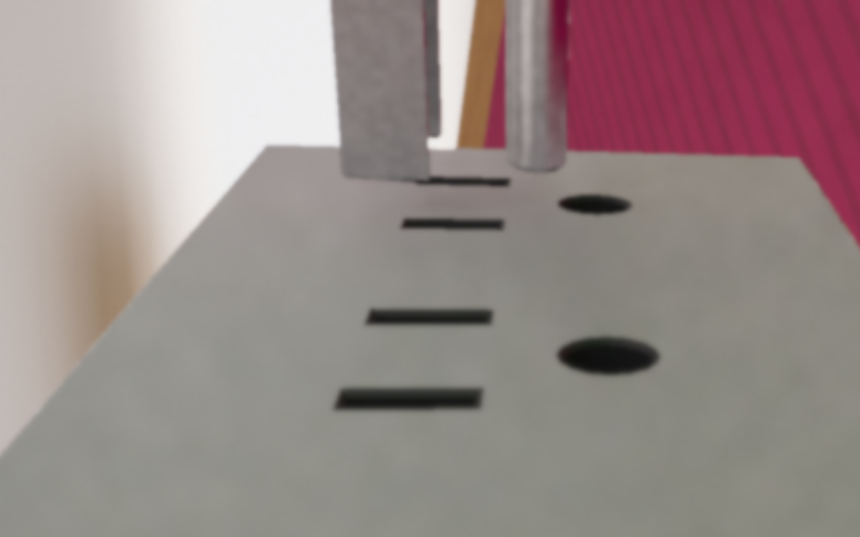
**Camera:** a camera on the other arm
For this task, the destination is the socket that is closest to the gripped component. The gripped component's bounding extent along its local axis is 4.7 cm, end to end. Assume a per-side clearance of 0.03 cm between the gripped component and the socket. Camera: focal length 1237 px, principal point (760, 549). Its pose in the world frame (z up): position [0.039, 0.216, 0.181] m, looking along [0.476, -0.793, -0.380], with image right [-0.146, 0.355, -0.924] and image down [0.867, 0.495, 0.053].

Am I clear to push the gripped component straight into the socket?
Not yet. Swing the gripped component's back end 3° left, pivoting on its tip. Shift the gripped component 5 mm right. Then slide it straight in.

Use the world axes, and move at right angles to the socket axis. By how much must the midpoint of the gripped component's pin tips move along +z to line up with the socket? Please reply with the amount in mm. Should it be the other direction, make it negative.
-5

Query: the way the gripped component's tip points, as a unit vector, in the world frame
[1.00, -0.04, -0.06]

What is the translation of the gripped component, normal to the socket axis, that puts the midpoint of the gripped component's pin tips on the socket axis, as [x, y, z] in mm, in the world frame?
[-0.4, 0.9, -4.6]

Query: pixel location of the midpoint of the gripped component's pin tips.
(461, 161)

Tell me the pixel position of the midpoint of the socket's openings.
(523, 202)

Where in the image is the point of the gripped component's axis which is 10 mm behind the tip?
(459, 28)

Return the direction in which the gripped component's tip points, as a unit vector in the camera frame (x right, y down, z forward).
[-0.11, 0.84, 0.53]

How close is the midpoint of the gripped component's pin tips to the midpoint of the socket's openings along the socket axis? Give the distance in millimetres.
3 mm

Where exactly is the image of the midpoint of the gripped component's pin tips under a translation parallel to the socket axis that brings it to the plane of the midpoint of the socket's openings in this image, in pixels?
(464, 202)

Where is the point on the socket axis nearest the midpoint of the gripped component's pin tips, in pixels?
(521, 161)
